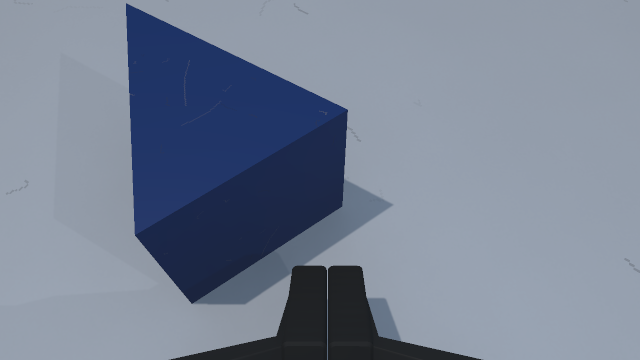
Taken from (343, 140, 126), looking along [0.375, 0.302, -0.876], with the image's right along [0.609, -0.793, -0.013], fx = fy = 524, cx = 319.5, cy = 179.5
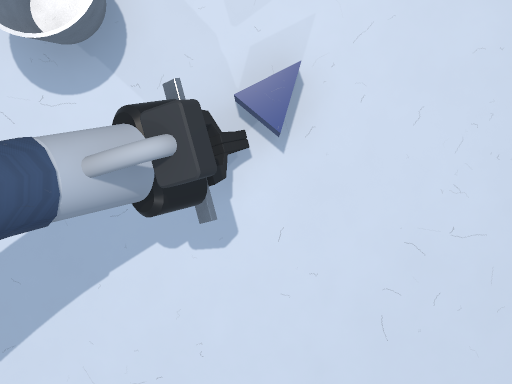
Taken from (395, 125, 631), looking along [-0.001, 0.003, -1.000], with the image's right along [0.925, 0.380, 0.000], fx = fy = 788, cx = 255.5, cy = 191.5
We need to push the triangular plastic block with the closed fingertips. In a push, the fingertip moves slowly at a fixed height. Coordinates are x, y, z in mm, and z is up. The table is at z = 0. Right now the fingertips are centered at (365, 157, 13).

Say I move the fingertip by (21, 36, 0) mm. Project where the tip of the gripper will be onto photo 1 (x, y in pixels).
(262, 165)

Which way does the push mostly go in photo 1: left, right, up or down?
up

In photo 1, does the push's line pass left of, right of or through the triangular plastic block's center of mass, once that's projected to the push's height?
Right of it

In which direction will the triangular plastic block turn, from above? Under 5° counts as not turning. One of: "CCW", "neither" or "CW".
CCW

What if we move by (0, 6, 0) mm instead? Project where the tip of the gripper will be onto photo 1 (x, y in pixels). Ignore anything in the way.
(304, 302)

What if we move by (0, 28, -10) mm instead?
(237, 261)
